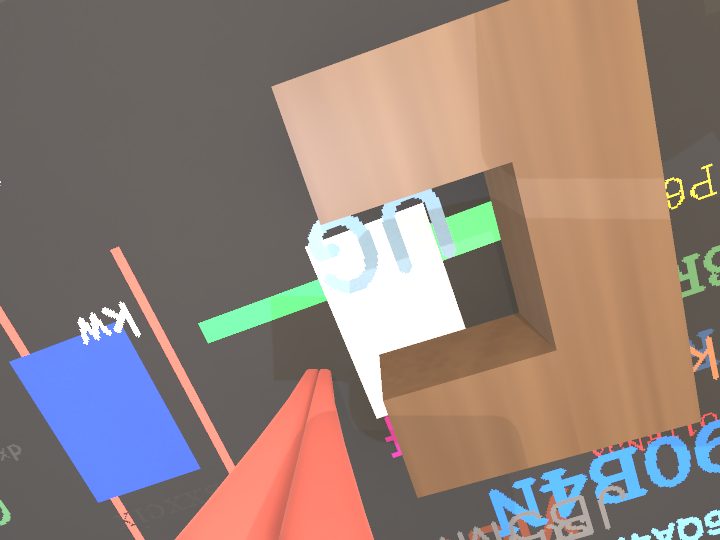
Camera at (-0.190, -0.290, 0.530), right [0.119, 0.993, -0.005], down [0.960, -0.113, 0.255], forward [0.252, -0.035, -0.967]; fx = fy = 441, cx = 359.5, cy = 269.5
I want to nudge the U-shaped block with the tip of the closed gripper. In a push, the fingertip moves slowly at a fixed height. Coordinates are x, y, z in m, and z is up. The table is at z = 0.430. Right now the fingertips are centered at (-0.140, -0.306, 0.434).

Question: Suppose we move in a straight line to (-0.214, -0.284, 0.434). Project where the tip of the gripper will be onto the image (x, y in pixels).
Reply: (376, 23)

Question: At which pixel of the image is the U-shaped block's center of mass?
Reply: (510, 251)

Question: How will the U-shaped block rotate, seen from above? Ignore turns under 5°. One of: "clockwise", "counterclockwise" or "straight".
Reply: clockwise
